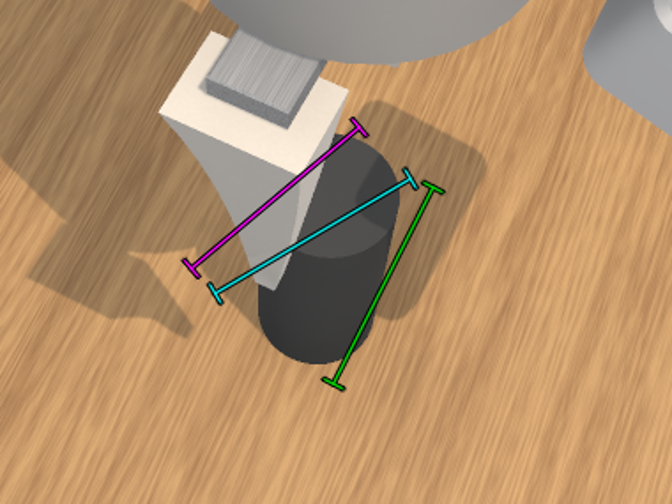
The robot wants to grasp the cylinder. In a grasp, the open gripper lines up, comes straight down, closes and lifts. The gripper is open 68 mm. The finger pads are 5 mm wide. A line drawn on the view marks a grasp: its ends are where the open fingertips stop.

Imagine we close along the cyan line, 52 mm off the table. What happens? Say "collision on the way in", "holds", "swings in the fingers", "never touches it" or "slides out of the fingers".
holds
